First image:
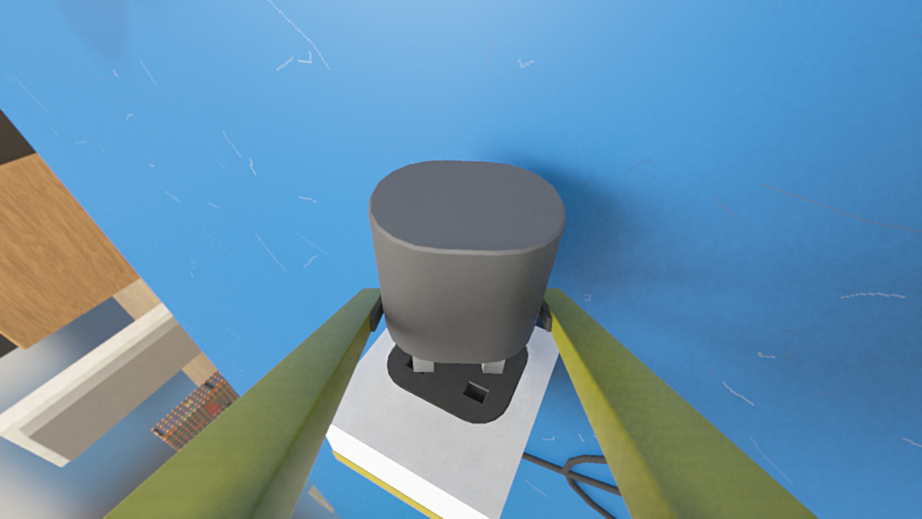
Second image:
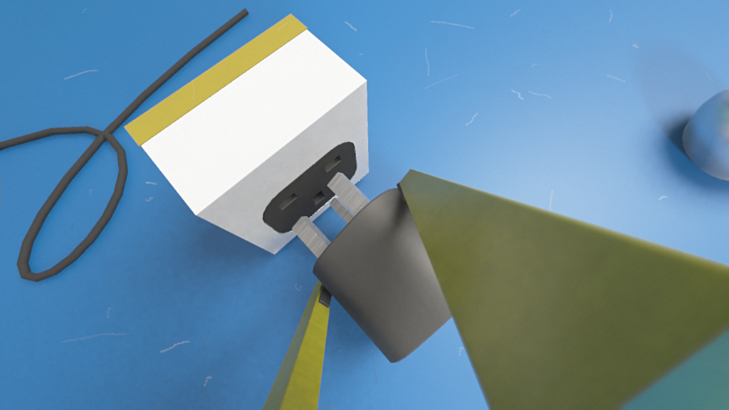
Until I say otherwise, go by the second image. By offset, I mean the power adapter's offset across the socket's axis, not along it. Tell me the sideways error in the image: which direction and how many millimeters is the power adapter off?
Right, 1 mm

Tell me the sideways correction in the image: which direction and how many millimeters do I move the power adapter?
Left, 1 mm

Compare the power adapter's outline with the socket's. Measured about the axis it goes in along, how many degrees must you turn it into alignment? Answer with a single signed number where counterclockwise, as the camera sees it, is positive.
-27 degrees

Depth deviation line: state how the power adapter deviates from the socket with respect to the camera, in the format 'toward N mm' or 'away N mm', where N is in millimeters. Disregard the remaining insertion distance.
away 1 mm
